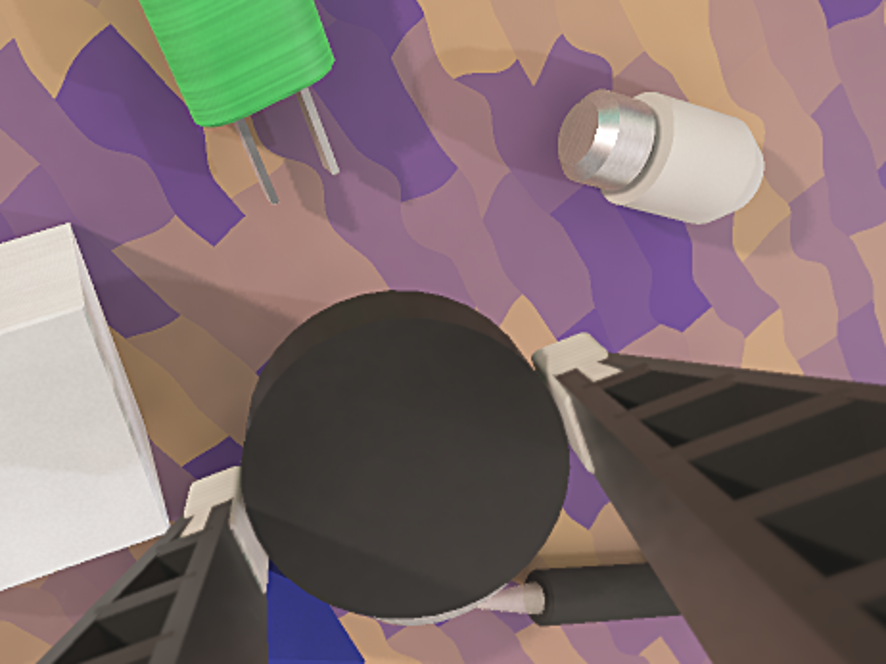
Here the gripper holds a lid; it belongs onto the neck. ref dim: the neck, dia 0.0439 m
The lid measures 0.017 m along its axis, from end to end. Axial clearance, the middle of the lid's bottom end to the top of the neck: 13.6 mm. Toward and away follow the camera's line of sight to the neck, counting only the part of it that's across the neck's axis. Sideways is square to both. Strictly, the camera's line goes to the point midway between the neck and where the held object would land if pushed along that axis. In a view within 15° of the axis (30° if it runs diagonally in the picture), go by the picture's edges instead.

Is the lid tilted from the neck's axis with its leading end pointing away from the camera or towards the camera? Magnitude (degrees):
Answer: Away, 16 degrees
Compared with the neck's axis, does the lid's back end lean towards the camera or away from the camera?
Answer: Towards
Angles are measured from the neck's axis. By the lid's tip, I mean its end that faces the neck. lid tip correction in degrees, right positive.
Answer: -8
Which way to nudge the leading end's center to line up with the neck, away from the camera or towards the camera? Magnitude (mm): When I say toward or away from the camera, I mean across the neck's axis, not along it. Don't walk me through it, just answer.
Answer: Away, 39 mm
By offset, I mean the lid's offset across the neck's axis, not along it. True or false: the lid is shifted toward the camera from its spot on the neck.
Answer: True
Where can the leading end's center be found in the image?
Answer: (394, 434)
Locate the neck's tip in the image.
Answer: (441, 541)
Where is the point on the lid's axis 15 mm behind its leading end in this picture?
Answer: (403, 472)
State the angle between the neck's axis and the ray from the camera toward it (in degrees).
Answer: 44 degrees
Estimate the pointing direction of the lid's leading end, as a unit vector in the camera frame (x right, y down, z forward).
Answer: [0.00, -0.35, 0.94]
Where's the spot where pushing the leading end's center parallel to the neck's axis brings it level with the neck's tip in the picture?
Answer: (367, 394)
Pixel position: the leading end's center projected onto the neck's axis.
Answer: (470, 586)
